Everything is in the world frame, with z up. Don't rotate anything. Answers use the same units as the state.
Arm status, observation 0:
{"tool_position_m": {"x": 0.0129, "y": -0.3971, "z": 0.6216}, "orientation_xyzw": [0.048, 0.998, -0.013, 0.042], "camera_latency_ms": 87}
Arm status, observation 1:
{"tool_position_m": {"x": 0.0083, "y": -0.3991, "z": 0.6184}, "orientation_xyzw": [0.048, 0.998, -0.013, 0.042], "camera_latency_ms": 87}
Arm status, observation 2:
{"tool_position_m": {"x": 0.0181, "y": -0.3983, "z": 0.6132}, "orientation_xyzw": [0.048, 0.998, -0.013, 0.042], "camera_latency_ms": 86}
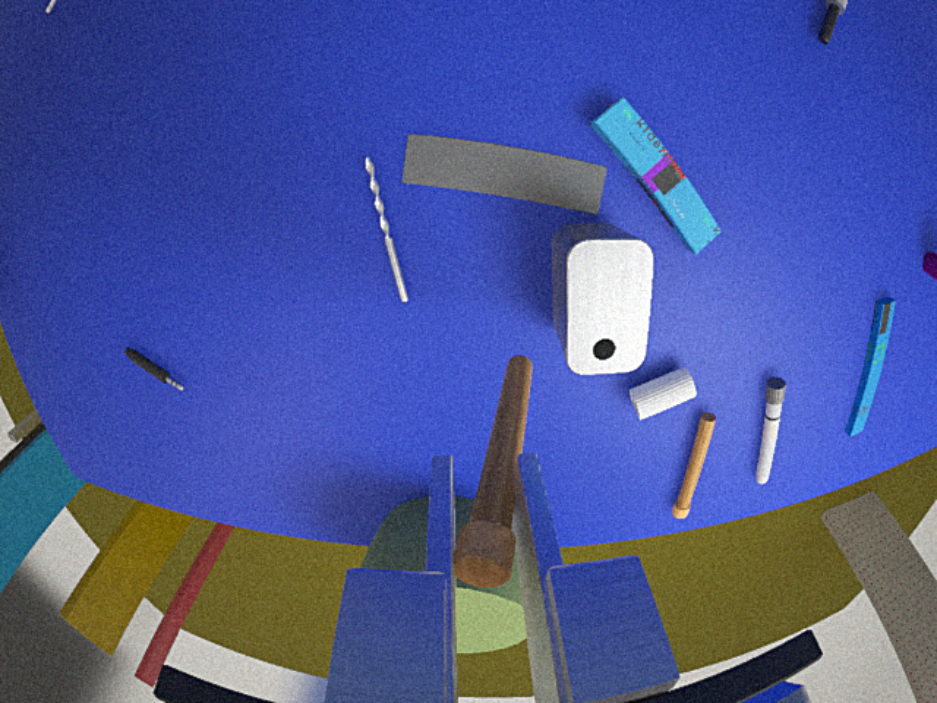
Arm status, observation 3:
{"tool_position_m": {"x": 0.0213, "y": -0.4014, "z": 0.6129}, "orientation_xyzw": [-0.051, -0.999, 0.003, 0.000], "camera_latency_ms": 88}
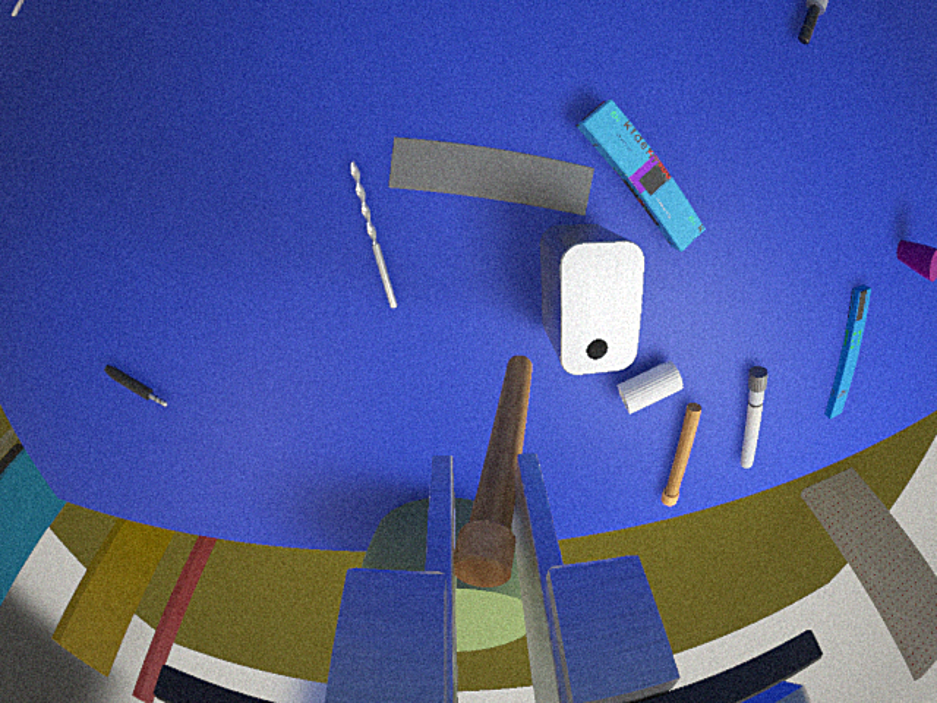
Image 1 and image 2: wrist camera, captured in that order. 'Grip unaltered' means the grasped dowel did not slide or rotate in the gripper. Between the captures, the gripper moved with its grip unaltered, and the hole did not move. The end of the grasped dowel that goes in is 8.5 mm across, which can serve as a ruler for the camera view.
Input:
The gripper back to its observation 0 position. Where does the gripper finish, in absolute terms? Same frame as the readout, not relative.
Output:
{"x": 0.0129, "y": -0.3971, "z": 0.6216}
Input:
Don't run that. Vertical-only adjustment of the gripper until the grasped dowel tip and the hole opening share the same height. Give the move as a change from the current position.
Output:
{"x": 0.0000, "y": 0.0000, "z": -0.0047}
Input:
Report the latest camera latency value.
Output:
88 ms
